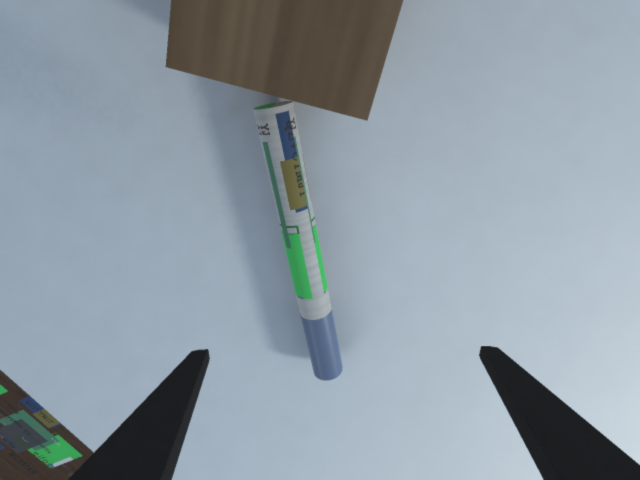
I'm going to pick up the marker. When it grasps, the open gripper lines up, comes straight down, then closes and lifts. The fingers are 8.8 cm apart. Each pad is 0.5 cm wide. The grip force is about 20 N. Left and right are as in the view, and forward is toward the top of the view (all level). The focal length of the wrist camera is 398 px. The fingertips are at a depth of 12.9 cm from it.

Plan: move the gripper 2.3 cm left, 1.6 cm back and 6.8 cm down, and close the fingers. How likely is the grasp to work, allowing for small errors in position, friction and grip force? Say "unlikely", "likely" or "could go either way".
likely
